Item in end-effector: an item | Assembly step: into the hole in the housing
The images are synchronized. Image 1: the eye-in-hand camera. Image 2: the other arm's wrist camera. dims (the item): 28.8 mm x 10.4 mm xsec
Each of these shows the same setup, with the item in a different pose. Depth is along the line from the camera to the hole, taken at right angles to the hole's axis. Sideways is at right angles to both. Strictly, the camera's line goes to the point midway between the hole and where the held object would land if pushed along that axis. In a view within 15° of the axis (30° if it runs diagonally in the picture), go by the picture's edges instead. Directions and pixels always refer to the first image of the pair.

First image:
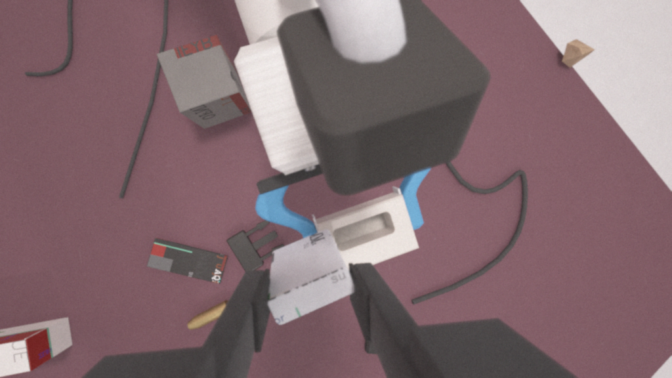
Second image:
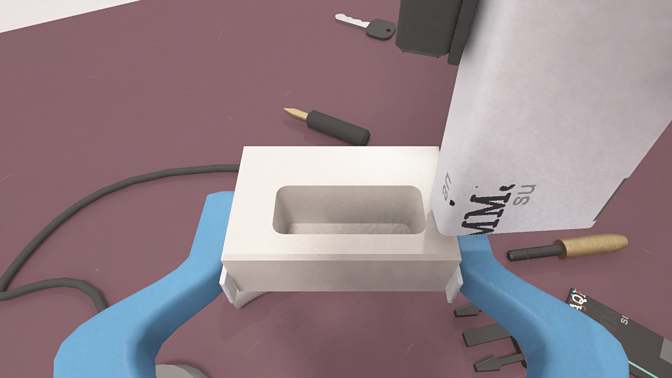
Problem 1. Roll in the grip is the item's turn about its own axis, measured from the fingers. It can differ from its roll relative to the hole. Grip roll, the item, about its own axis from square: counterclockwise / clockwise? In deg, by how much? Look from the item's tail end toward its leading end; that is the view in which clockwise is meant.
counterclockwise, 19°
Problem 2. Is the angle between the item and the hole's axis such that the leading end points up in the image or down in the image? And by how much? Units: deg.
up, 7°
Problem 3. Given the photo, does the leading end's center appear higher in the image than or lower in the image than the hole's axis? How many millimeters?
lower, 7.4 mm
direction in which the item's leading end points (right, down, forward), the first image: [-0.17, -0.18, 0.97]

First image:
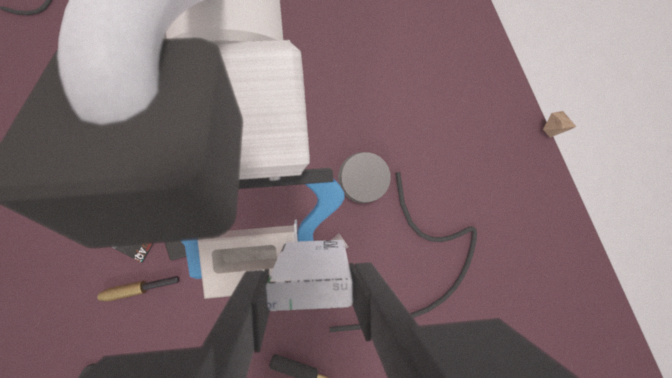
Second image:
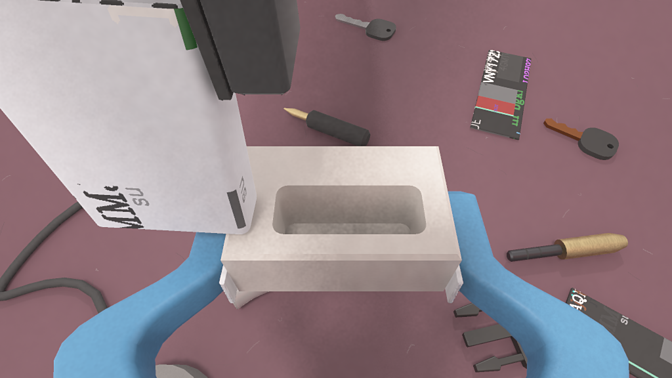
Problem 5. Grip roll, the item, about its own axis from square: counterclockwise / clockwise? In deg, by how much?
0°
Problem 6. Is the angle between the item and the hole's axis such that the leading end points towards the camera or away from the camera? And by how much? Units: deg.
towards, 3°
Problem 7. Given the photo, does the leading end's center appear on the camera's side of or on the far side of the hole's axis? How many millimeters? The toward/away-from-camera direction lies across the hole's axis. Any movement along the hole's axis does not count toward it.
camera's side, 14.3 mm
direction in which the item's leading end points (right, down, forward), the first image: [-0.03, -0.14, 0.99]

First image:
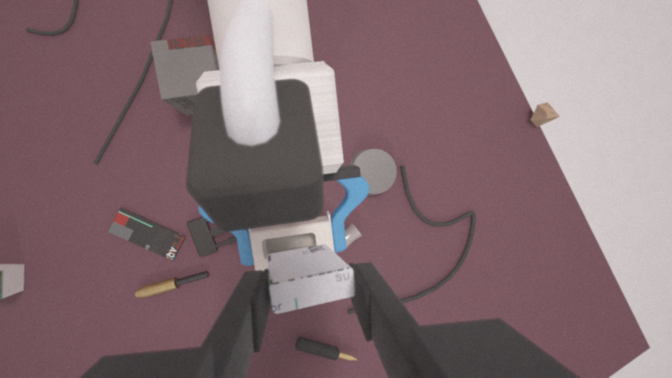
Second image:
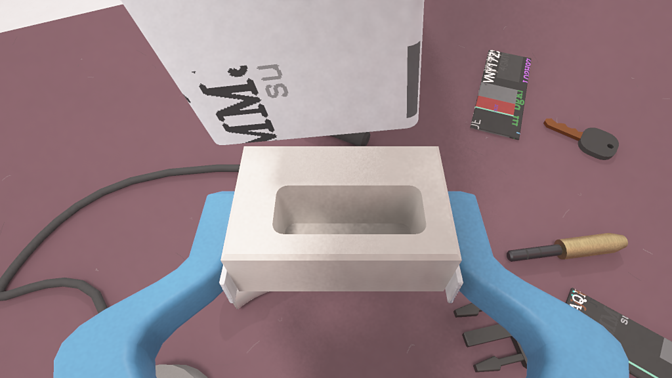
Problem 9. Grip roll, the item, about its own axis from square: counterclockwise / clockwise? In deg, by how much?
counterclockwise, 5°
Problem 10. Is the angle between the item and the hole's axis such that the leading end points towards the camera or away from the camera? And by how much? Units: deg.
away, 5°
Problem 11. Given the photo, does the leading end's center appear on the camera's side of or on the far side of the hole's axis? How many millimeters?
camera's side, 1.5 mm
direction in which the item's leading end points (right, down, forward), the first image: [-0.24, -0.02, 0.97]

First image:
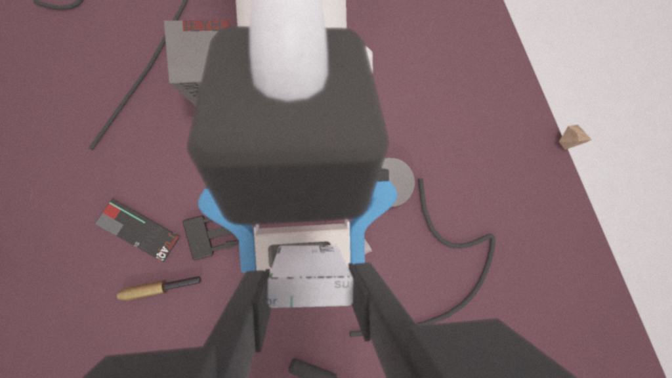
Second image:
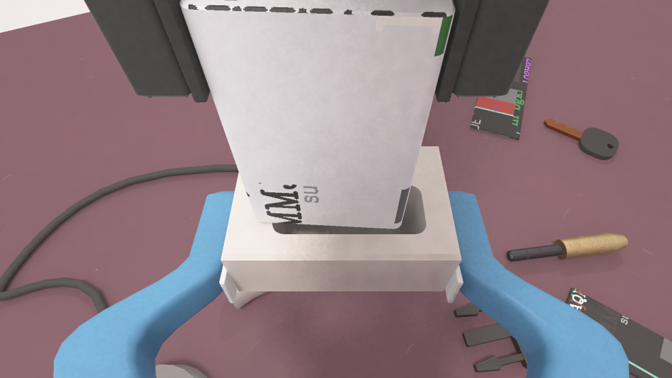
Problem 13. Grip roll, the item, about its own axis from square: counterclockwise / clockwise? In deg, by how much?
clockwise, 3°
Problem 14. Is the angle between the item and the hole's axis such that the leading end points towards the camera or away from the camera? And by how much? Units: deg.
0°
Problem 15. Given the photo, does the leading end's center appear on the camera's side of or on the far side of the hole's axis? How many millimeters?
far side, 0.7 mm
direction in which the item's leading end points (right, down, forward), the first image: [-0.11, -0.06, 0.99]

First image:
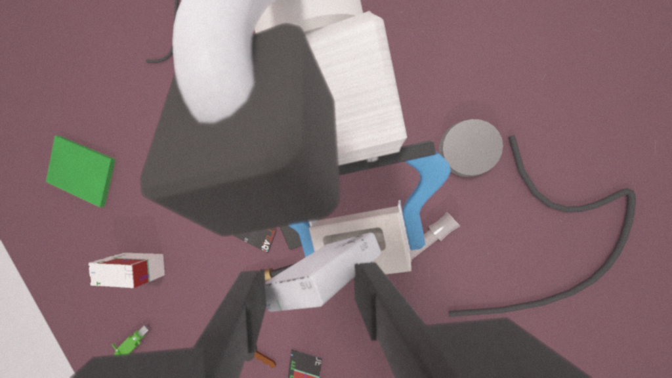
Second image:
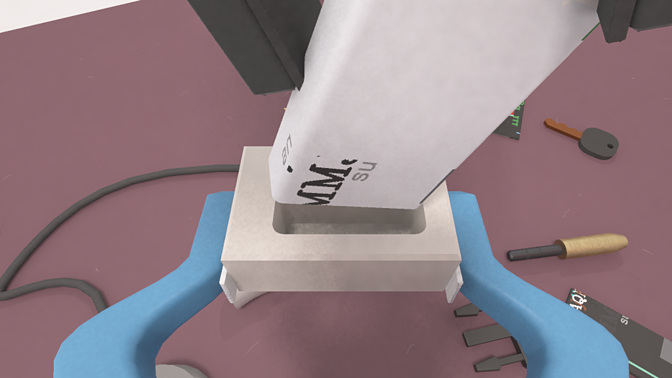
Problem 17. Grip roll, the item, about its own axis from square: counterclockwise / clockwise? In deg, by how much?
counterclockwise, 25°
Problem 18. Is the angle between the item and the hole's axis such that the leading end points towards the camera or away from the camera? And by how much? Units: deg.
towards, 14°
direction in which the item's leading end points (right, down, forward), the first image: [0.56, -0.21, 0.80]
